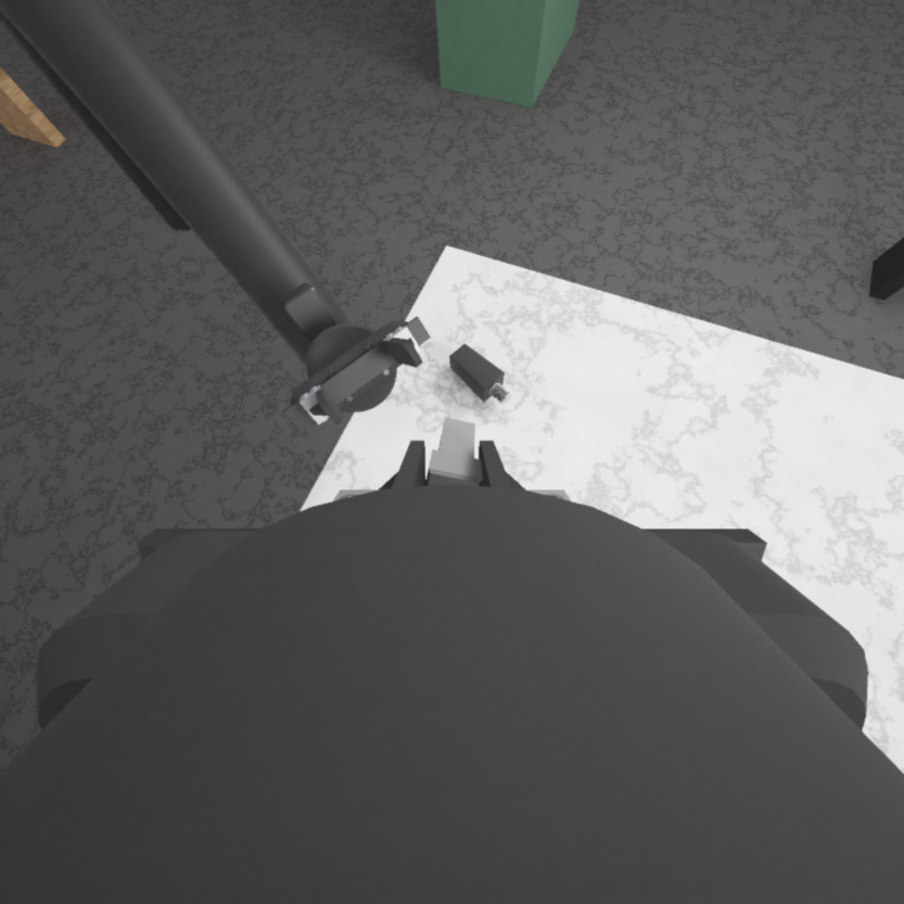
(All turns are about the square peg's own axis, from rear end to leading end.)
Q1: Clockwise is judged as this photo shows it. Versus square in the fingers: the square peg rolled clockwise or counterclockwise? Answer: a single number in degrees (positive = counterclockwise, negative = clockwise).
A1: -12
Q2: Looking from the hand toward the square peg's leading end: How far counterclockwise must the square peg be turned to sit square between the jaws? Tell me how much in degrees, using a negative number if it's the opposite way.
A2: +12
